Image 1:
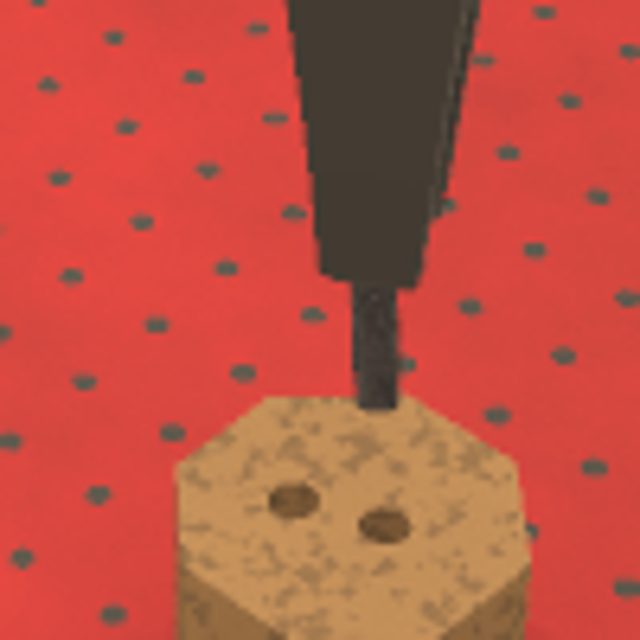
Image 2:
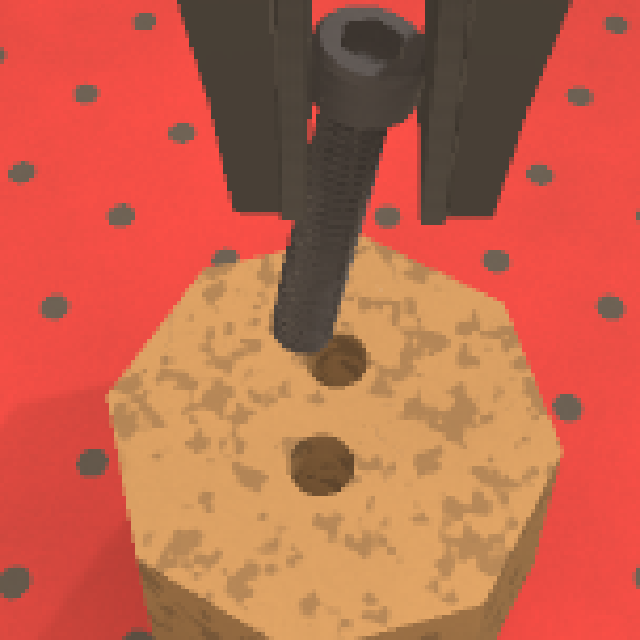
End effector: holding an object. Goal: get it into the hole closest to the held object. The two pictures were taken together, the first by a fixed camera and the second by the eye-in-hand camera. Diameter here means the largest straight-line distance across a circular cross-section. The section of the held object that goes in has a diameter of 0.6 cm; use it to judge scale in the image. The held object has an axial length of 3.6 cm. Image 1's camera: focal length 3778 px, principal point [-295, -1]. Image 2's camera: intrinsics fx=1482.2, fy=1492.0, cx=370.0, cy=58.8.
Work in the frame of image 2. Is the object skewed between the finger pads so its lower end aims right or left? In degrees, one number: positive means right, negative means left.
-9
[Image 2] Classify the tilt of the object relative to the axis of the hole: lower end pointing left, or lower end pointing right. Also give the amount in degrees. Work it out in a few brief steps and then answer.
Lower end at [301, 329]
30 mm back along its center line: [359, 94]
If it were straight, that would be at [298, 119]
The difference has a component of 60.7 px right
At about 12.84 px/mm, that's 60.7 / 12.84 = 4.7 mm
Its tail end leans asin(4.7 / 30) = 9° that way, so its lower end points left
Answer: left, 9°
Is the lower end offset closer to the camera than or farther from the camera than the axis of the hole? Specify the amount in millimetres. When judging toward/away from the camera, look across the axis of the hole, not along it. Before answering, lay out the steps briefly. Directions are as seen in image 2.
Image 2: lower end at [301, 329], hole at [321, 464]
Image 1: lower end at [378, 401], hole at [385, 525]
Let g be the gap along the axis, d the offset away from image 2's camera, and s the offset to the right in image 2
s ≈ -1.9 mm
In image 2 it looks 12.0 mm out along the axis: 0.45 g + 0.89 d + 0.01 s = 12.0
In image 1 it looks 15.6 mm out along the axis: 0.71 g + 0.09 d + 0.7 s = 15.6
Solving: g = 23.6 mm, d = 1.5 mm
Answer: farther, 1.5 mm
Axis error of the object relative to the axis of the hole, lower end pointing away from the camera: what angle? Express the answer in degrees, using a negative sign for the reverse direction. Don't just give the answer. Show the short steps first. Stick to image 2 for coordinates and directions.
Lower end at [301, 329]
30 mm back along its center line: [359, 94]
If it were straight, that would be at [298, 119]
The difference has a component of 28.6 px farther from the camera
At about 9.88 px/mm, that's 28.6 / 9.88 = 2.9 mm
Its tail end leans asin(2.9 / 30) = 6° that way, so its lower end points closer to the camera
Answer: -6
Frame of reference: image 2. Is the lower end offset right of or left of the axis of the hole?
left
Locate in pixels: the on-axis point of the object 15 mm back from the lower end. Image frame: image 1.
[374, 301]
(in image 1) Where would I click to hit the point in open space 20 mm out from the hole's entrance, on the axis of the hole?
[390, 414]
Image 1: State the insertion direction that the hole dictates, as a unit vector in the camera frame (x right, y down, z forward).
[0.07, 0.79, 0.60]
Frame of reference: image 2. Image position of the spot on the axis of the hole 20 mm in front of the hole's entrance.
[322, 364]
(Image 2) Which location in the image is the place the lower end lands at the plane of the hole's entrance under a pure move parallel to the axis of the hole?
[302, 452]
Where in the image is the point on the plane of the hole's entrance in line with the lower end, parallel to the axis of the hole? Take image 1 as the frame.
[371, 534]
